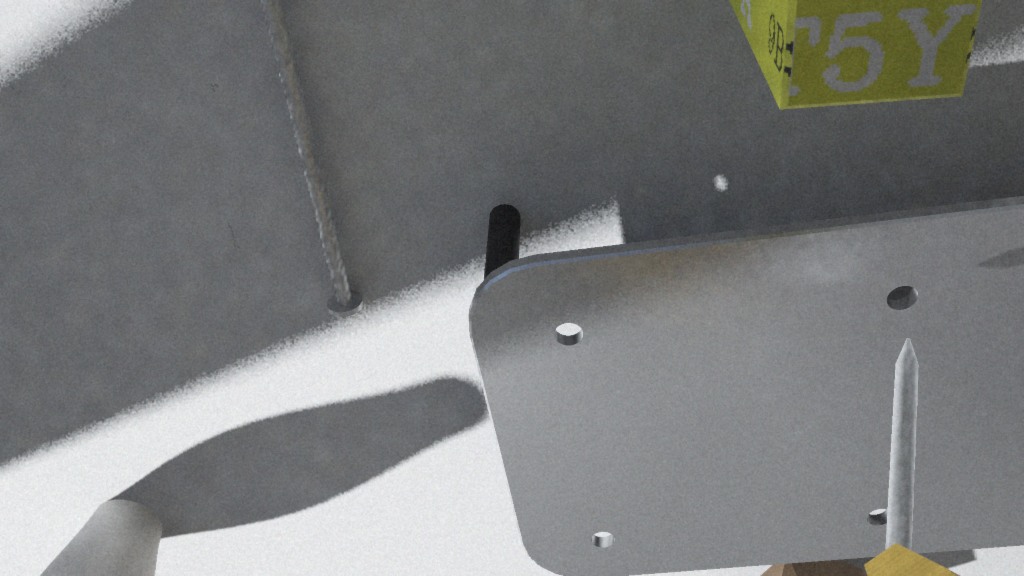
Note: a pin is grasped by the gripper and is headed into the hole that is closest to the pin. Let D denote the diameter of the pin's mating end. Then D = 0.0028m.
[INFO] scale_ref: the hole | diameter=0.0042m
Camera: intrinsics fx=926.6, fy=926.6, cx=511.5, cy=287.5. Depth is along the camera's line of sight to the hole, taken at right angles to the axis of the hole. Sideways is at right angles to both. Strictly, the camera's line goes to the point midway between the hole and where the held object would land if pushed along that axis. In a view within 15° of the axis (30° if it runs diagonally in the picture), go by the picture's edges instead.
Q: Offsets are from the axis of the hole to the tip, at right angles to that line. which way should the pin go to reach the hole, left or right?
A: right

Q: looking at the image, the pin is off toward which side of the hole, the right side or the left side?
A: the left side

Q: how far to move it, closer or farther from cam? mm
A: farther, 1.2 mm

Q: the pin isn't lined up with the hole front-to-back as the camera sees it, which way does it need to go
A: back, away from the camera

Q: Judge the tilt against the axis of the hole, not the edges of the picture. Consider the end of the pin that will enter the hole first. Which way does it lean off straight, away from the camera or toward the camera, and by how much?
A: Toward the camera, 9°

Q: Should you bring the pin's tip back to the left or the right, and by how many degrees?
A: The left, 22°

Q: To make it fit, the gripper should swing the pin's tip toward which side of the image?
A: Left
